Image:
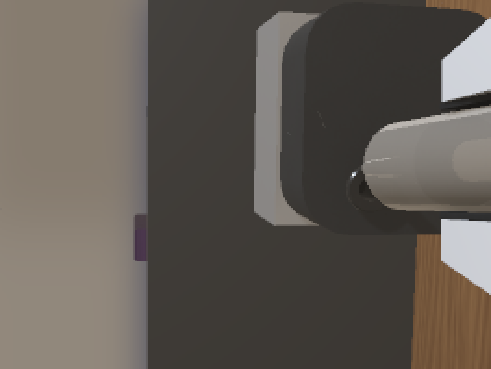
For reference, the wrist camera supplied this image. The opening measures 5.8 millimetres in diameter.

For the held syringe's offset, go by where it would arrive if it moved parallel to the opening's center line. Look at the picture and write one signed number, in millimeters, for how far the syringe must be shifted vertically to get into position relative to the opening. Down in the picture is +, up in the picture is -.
+4.5 mm
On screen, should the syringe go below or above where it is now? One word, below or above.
below
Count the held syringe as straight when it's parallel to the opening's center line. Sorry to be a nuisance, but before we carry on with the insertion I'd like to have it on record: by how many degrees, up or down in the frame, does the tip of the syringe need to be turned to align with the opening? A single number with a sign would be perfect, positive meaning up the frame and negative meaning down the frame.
+6°
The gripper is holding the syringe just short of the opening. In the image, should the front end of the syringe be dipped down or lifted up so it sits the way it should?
up
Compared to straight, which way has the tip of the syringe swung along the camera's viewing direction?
Toward the camera
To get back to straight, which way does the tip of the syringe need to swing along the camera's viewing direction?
Away from the camera
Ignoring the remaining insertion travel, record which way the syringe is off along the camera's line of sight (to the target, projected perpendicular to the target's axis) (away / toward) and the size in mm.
Toward, 1.6 mm
